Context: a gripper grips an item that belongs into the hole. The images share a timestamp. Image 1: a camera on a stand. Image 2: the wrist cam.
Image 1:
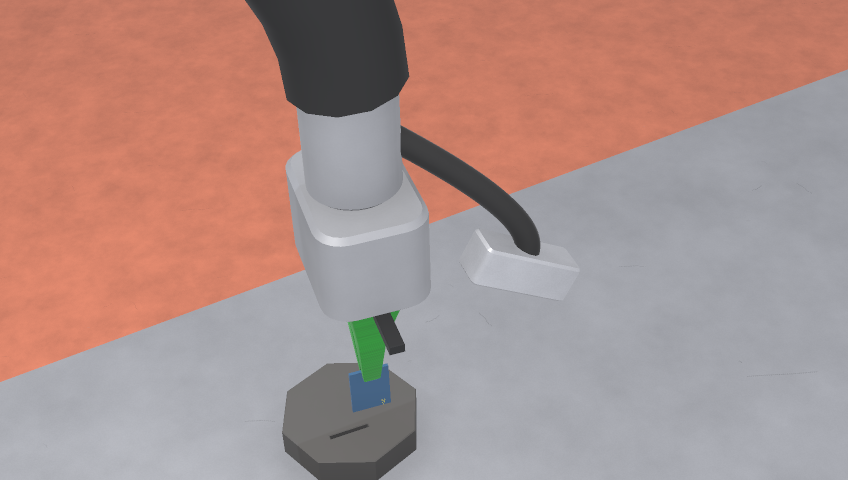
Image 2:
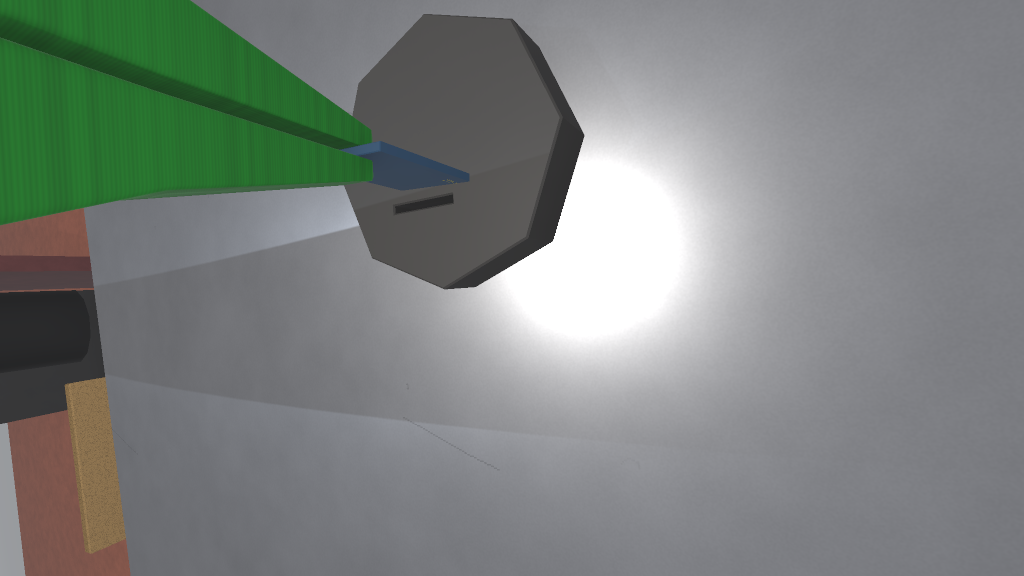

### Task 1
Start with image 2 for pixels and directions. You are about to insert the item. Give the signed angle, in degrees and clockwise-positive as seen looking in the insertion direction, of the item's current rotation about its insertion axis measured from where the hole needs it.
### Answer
+4°
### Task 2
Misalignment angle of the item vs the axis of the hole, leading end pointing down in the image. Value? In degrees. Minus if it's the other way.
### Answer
1
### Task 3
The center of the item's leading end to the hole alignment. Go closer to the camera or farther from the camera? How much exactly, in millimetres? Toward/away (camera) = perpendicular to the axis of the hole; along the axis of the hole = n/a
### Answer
14 mm farther
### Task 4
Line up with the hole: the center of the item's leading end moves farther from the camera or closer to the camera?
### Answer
farther
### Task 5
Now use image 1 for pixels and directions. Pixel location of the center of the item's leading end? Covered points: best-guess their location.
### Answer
(371, 406)
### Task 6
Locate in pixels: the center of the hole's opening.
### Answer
(349, 431)
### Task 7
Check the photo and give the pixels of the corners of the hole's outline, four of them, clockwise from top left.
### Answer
(329, 435), (367, 423), (368, 426), (330, 438)
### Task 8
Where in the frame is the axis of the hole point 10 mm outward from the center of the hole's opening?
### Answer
(348, 420)
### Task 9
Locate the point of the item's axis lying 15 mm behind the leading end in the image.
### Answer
(370, 389)
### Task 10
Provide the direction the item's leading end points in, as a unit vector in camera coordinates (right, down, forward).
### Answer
[0.03, 0.78, 0.63]
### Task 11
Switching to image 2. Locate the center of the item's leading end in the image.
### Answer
(434, 182)
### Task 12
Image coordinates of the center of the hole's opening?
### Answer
(421, 204)
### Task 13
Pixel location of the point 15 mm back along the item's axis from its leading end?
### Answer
(396, 171)
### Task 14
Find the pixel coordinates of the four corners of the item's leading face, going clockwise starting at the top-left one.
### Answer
(402, 183), (469, 173), (470, 181), (402, 190)
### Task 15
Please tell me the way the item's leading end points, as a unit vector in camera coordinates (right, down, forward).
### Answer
[0.48, -0.03, 0.88]
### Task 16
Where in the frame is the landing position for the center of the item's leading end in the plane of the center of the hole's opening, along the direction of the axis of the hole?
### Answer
(461, 190)
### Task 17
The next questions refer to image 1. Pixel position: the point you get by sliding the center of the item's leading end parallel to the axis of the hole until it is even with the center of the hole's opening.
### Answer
(372, 420)
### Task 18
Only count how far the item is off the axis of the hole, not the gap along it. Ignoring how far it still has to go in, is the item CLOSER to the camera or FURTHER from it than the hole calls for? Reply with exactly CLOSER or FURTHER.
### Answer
FURTHER
